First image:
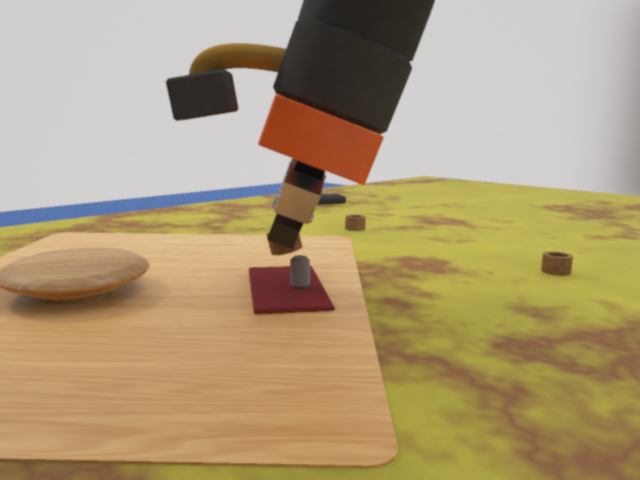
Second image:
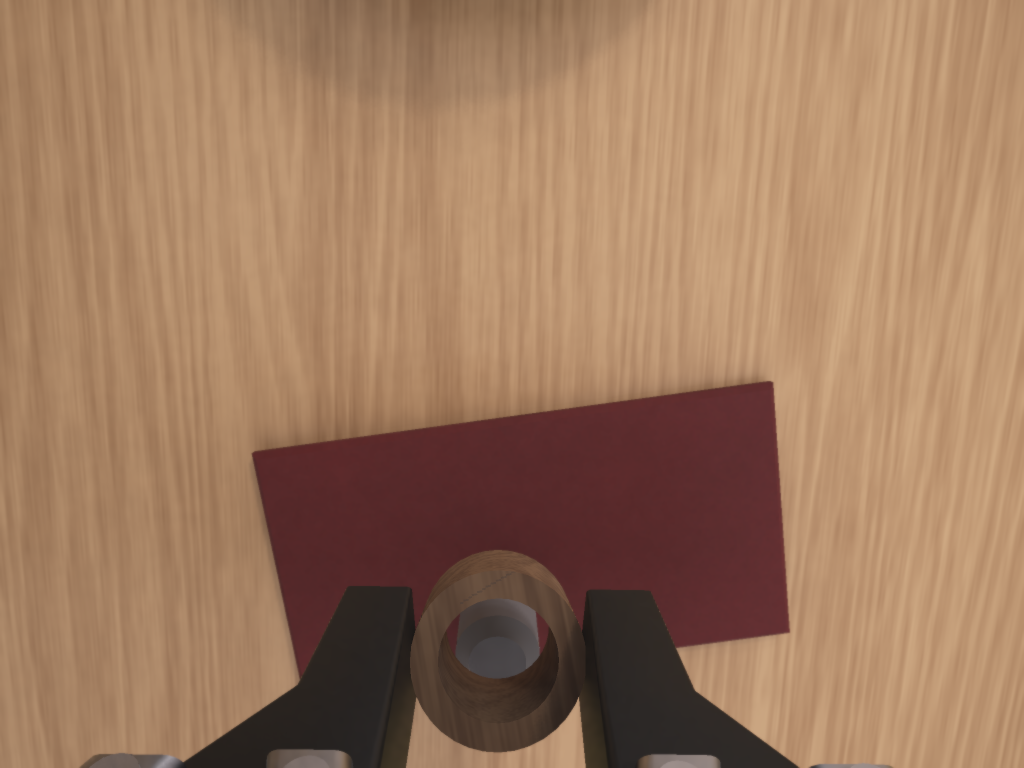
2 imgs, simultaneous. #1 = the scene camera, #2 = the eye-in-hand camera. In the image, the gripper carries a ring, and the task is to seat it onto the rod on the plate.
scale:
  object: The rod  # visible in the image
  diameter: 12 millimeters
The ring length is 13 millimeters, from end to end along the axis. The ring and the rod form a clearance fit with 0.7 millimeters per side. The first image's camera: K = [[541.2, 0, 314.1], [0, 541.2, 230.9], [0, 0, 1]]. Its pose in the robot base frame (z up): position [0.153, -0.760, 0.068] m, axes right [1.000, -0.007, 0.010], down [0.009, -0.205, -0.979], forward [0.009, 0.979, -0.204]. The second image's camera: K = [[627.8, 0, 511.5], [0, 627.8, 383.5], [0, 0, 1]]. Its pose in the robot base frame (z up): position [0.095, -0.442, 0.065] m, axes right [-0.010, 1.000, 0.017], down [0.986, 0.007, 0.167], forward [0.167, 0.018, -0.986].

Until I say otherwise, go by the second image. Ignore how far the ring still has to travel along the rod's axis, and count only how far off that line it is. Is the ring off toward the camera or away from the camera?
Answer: toward the camera
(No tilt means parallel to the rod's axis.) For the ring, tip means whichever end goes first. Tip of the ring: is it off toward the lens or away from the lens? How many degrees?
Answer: Away from the lens, 14°
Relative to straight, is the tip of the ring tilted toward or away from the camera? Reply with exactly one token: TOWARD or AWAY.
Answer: AWAY
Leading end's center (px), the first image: (287, 250)
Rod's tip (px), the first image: (300, 256)
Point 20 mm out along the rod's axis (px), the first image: (300, 224)
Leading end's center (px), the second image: (497, 625)
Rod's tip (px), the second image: (497, 663)
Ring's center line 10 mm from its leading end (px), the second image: (498, 652)
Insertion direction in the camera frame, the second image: [-0.02, -0.17, 0.99]
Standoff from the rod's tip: 0.0038 m
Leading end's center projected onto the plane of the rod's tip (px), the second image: (497, 610)
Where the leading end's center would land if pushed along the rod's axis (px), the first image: (287, 256)
